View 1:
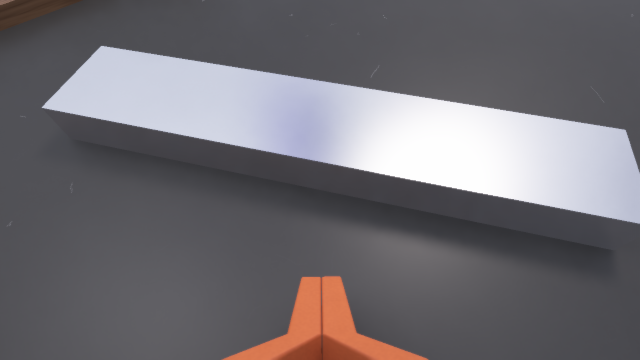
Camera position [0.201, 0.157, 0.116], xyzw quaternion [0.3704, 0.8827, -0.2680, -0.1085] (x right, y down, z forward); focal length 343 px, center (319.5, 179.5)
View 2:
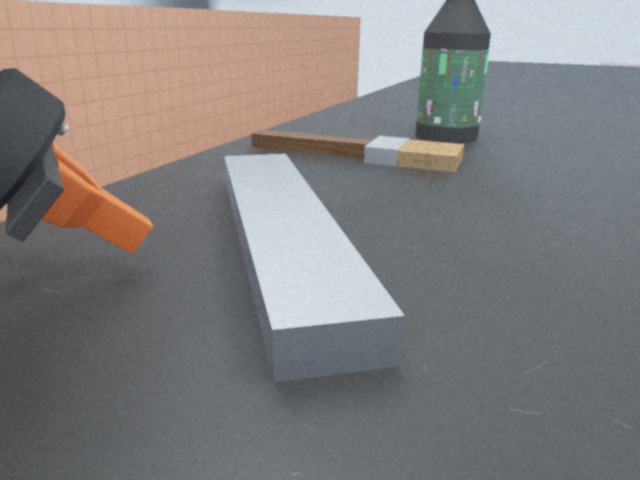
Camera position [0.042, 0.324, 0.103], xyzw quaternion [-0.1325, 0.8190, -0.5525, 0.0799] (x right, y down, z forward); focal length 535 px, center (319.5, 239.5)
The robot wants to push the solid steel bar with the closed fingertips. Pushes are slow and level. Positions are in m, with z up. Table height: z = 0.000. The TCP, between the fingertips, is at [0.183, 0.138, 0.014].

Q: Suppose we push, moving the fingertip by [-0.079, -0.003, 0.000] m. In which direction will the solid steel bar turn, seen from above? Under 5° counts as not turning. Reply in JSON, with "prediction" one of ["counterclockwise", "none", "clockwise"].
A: {"prediction": "counterclockwise"}

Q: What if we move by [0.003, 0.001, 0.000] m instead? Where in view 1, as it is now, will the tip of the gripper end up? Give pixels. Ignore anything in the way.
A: [315, 310]
